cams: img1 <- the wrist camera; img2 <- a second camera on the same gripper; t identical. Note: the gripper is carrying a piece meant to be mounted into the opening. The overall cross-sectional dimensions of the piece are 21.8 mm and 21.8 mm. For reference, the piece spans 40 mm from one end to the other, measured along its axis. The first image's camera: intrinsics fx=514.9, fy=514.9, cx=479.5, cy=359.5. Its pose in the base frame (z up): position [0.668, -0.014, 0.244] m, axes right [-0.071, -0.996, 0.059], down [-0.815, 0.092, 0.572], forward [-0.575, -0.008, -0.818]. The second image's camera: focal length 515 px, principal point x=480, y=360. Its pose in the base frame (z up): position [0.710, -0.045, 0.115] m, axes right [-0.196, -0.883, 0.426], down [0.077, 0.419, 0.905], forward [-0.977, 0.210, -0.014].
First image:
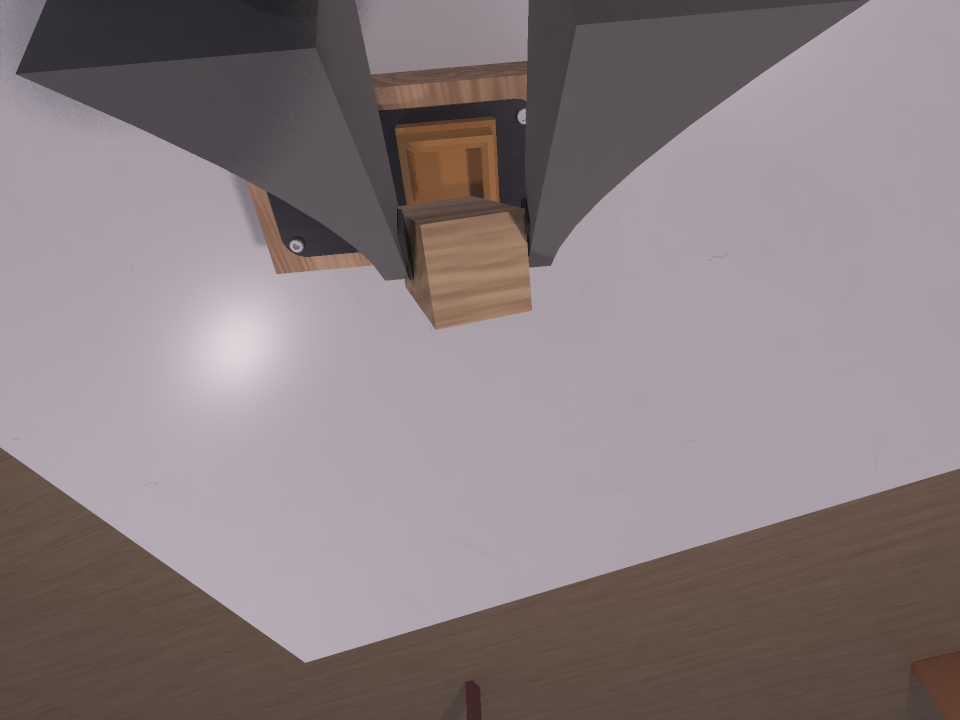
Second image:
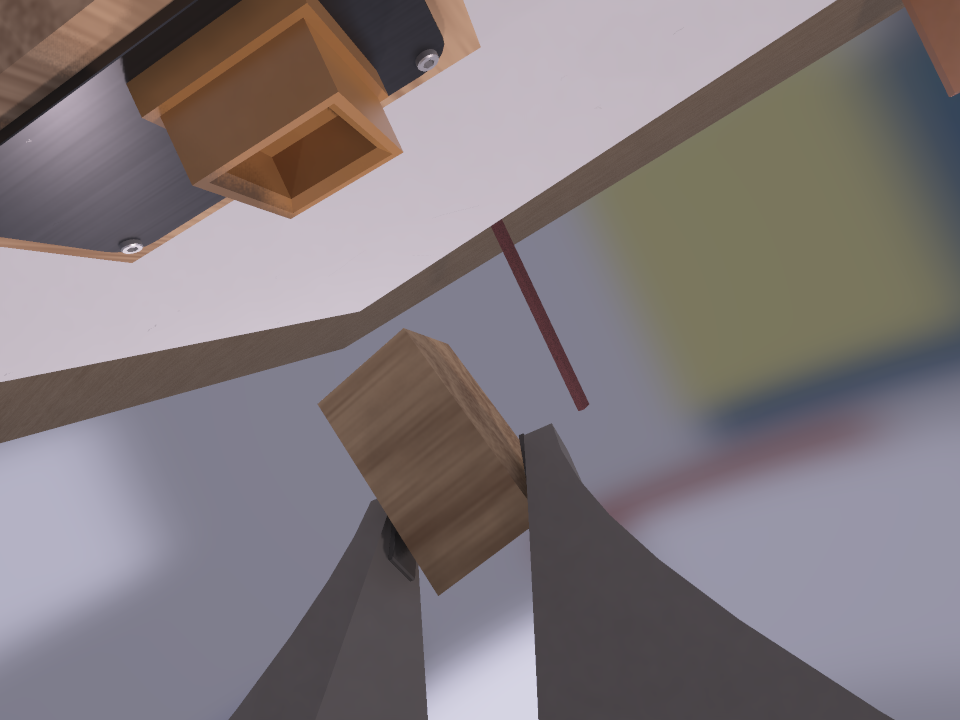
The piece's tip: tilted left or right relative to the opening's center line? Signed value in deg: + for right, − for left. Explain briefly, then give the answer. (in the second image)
Tip at x=388, y=371
30 mm back along its center line: x=474, y=496
If it were straight, that would be at x=451, y=507
The difference has a component of 24.9 px right
At about 5.25 px/mm, that's 24.9 / 5.25 = 4.7 mm
Its tail end leans asin(4.7 / 30) = 9° that way, so its tip points left
Final answer: -9
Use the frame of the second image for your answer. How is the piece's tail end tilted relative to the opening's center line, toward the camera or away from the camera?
toward
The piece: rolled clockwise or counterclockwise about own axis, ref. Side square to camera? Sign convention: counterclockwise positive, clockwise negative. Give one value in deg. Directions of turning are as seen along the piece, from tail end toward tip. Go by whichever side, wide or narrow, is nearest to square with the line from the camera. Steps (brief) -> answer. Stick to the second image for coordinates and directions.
Across its tip, its midline runs from x=349, y=405 to x=428, y=336
Square to the camera, that would run from x=341, y=402 to x=432, y=341
So it's rolled about 20° counterclockwise
Final answer: 20
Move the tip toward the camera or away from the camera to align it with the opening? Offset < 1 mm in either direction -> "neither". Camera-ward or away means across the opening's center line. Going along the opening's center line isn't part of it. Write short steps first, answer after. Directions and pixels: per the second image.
The second image: tip at x=388, y=371, opening at x=310, y=166
The first image: tip at x=438, y=242, opening at x=450, y=186
Let g be the gap along the axis, d the offset away from the second image's camera, and s the offset to the right in the second image
s ≈ -3.2 mm
In the second image it looks 39.8 mm out along the axis: 0.9 g + 0.44 d + 0.01 s = 39.8
In the first image it looks 14.5 mm out along the axis: 0.28 g + 0.91 d + 0.29 s = 14.5
Solving: g = 42.3 mm, d = 3.9 mm
Final answer: toward
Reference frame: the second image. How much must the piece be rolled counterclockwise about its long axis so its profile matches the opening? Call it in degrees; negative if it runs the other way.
0
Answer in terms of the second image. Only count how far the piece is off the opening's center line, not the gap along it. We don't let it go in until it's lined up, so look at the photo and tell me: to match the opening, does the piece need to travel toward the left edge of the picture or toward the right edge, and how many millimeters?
Toward the right edge, 3.2 mm
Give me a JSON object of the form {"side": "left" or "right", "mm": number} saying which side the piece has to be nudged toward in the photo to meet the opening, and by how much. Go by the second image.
{"side": "right", "mm": 3.2}
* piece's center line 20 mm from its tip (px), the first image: x=456, y=254
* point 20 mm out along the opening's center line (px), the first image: x=451, y=205
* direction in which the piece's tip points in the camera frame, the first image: [-0.29, -0.35, 0.89]
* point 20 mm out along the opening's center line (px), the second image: x=353, y=259
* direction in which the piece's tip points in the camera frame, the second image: [-0.58, -0.77, 0.27]
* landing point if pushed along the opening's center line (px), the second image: x=298, y=180
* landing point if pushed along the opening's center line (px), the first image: x=439, y=194
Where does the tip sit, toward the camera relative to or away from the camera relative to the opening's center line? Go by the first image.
away
